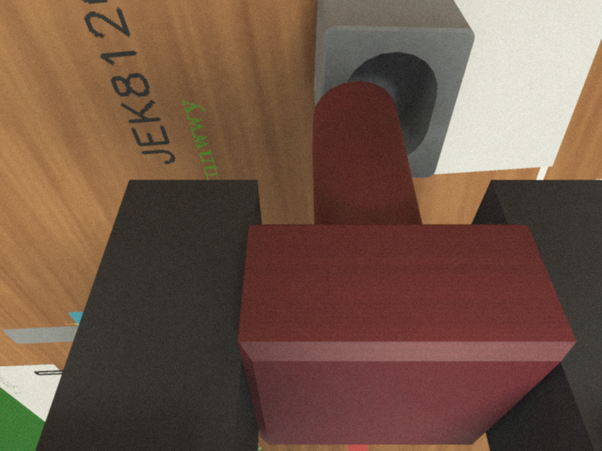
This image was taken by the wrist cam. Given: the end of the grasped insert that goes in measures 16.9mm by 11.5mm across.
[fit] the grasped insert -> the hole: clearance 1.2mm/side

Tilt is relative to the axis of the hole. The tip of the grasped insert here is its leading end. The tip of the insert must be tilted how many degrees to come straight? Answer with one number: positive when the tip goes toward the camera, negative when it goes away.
-4°

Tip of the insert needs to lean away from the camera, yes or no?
Yes

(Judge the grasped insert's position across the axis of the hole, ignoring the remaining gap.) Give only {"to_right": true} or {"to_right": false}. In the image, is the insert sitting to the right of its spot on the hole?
{"to_right": false}

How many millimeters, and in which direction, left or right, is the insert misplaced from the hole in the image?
5.3 mm, left

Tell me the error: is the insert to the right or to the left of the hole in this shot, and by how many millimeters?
To the left, 5.3 millimeters

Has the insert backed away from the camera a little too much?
No

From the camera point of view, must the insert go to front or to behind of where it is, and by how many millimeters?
To behind, 1.7 mm
